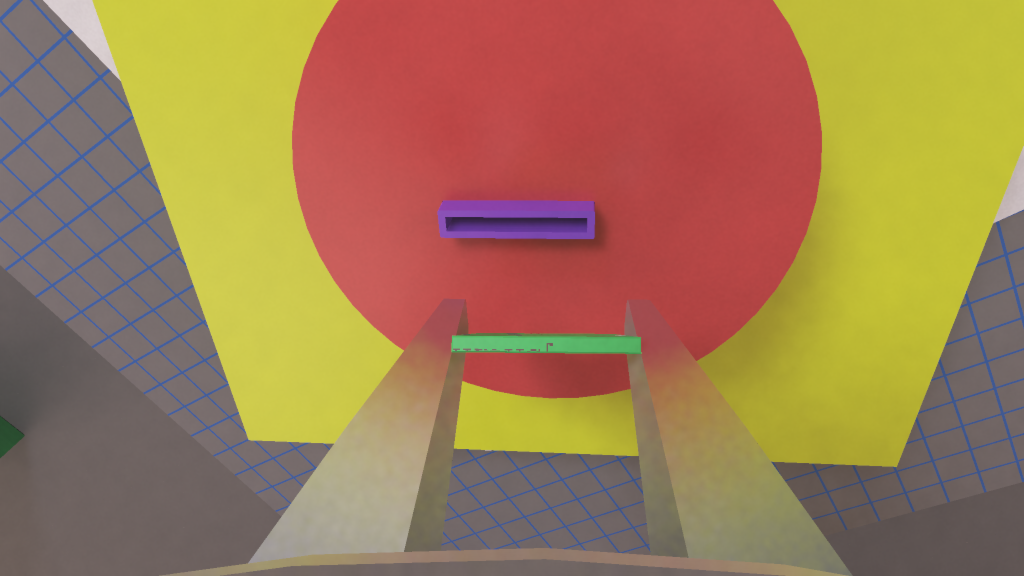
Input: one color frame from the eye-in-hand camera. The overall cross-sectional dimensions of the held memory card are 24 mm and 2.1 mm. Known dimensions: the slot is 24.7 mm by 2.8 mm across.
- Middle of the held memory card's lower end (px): (545, 339)
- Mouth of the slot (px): (515, 224)
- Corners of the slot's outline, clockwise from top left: (445, 216), (587, 217), (587, 232), (446, 231)
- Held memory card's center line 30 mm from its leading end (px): (545, 344)
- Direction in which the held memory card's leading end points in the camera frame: [0.04, 0.06, 1.00]
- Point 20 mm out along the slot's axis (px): (502, 282)
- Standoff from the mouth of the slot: 0.70 cm
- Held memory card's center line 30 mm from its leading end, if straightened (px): (534, 467)
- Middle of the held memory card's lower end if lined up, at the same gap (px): (511, 242)
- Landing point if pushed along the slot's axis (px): (547, 317)
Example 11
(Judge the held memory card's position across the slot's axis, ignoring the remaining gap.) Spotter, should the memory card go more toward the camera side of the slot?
Yes
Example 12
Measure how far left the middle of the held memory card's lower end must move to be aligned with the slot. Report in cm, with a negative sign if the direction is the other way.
0.82
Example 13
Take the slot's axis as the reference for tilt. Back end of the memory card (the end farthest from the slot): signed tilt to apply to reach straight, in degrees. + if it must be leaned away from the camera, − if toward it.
34°
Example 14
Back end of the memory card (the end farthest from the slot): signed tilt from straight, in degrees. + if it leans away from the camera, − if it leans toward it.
-34°
